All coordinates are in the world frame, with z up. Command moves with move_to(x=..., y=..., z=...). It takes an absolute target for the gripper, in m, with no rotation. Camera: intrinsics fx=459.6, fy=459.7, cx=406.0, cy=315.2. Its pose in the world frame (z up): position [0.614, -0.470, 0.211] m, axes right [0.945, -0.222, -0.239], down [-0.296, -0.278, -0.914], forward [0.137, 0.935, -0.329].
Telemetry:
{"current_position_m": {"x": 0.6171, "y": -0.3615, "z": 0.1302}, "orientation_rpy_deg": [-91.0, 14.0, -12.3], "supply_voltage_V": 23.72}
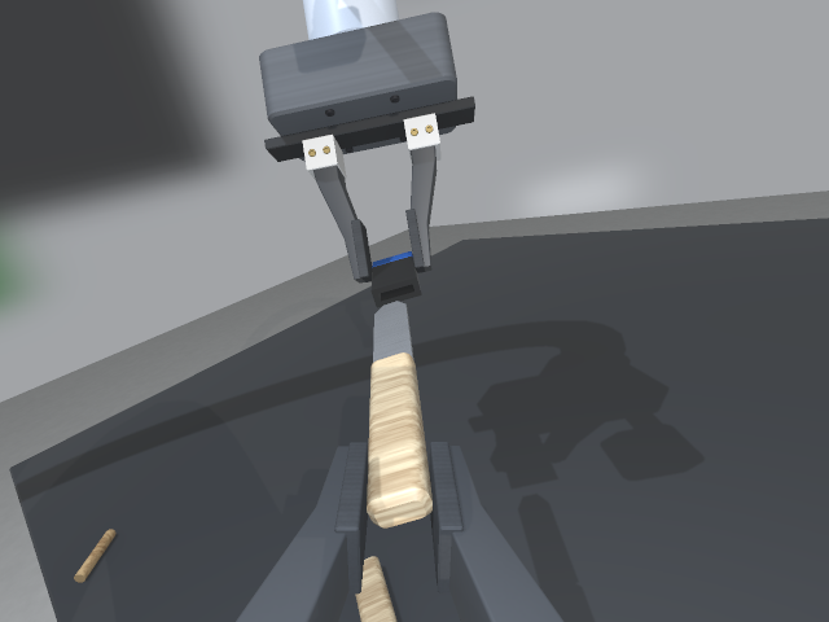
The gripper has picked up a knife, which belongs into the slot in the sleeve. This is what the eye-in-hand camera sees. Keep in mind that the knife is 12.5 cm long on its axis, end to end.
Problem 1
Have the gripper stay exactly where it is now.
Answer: move_to(x=0.6171, y=-0.3615, z=0.1302)

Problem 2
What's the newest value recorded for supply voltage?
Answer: 23.72 V
